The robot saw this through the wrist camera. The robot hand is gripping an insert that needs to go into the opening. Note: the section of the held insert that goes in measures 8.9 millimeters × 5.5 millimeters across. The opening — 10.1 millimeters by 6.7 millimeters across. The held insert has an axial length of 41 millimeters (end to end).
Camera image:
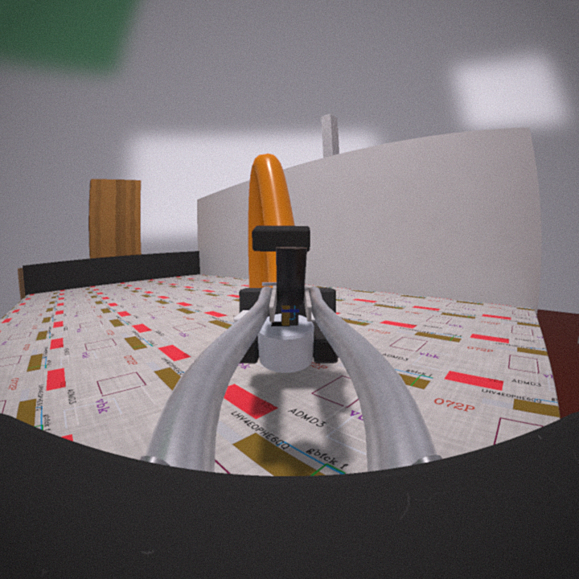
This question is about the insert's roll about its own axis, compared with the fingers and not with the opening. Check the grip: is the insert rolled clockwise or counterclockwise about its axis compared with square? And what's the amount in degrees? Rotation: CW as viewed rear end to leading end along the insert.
Hard to tell from this view: somewhere between 8° clockwise and 21° counterclockwise. I'd look again from closer, or from another side.
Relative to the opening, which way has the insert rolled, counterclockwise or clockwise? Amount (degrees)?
Hard to tell from this view: somewhere between 19° clockwise and 10° counterclockwise. I'd look again from closer, or from another side.
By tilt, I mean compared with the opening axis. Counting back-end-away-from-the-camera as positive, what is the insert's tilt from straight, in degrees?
4 degrees
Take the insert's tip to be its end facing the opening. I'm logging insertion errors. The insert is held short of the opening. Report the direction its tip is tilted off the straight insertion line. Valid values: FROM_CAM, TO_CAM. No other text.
TO_CAM
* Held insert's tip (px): [289, 323]
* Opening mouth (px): [280, 323]
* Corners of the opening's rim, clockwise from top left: [271, 321], [289, 321], [289, 326], [270, 326]
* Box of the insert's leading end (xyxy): [281, 322, 298, 325]
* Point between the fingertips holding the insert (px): [290, 291]
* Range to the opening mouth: 15.6 cm
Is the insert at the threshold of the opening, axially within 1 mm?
Yes
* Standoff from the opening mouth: 0.0 cm
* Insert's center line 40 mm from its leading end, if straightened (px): [289, 251]
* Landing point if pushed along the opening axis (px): [289, 324]
